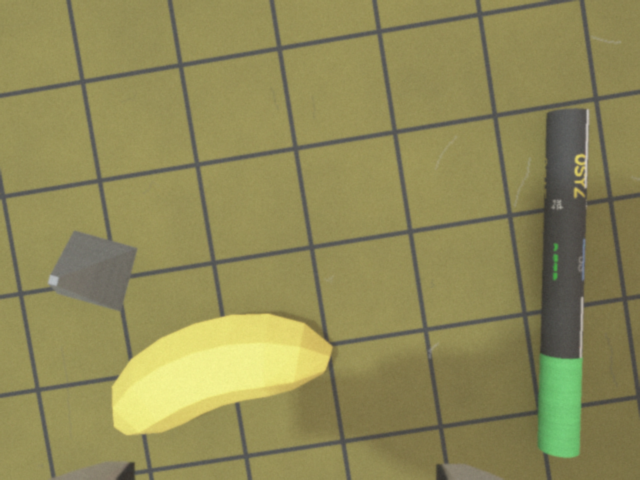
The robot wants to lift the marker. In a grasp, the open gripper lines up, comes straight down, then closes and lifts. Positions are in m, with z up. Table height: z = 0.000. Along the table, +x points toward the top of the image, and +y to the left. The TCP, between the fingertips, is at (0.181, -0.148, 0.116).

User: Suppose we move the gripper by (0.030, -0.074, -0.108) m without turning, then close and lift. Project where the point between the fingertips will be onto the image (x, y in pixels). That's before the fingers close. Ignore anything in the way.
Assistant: (483, 285)

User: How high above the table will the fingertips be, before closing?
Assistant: 0.008 m

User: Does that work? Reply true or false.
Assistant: false

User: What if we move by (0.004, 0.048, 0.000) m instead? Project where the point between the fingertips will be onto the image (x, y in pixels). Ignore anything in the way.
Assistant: (69, 458)

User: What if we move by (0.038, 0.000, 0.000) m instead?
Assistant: (284, 307)

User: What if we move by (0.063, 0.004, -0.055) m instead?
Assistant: (286, 201)

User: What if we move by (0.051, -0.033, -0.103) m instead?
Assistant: (387, 235)
